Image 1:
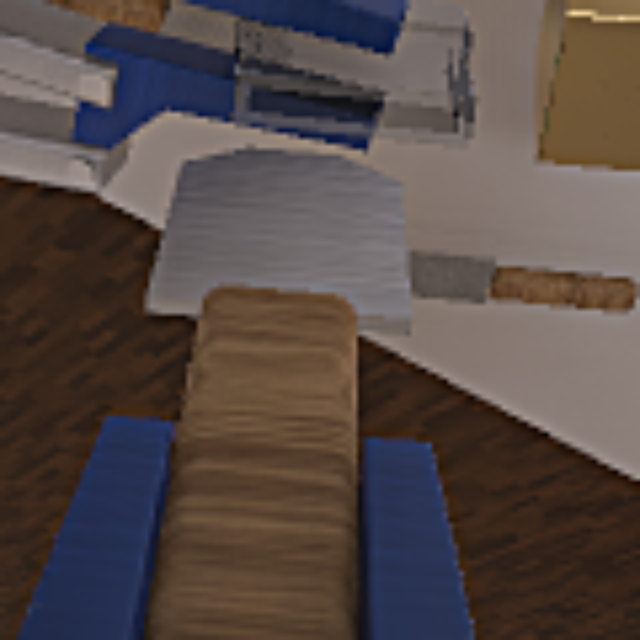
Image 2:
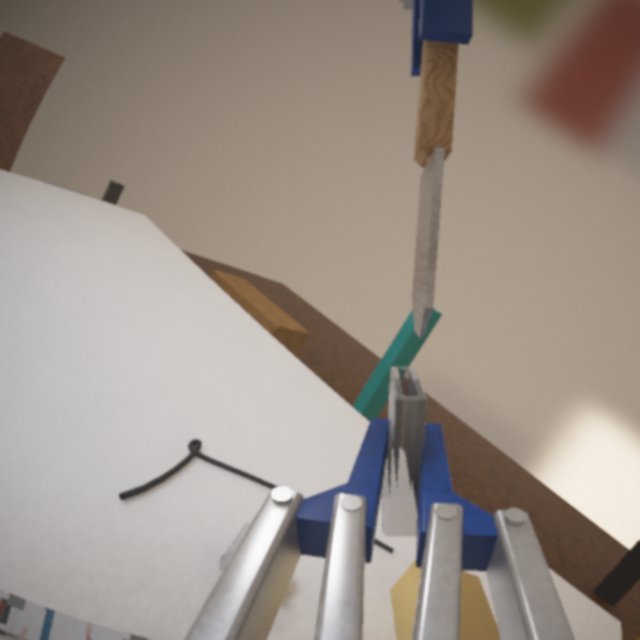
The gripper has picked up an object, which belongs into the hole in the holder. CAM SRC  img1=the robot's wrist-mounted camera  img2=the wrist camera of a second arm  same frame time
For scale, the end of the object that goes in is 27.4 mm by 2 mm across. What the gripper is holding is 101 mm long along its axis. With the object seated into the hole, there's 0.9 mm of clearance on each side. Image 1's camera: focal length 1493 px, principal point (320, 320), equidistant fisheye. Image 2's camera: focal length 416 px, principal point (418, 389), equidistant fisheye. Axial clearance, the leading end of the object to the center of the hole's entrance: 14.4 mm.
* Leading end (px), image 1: (293, 154)

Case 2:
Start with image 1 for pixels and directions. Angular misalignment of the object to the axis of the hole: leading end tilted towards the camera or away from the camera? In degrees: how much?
Away, 1°
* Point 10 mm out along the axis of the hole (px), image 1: (354, 137)
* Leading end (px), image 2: (418, 334)
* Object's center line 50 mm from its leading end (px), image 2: (433, 139)

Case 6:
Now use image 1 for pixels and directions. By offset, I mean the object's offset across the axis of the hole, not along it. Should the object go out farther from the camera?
No

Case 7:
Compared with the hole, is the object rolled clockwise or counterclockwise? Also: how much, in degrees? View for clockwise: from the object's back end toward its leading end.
Counterclockwise, 1°
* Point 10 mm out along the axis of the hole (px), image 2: (409, 345)
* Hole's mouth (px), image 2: (406, 380)
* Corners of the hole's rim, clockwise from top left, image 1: (250, 87), (460, 110), (457, 134), (247, 112)
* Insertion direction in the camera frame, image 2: [-0.08, 0.96, 0.27]
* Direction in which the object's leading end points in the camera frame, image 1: [0.02, -0.48, 0.88]
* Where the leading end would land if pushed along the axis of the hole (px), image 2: (414, 388)
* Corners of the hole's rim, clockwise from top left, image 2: (397, 368), (409, 369), (418, 396), (403, 396)
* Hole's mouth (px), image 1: (354, 110)
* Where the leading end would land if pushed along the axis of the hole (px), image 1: (296, 114)
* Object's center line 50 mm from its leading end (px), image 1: (276, 345)
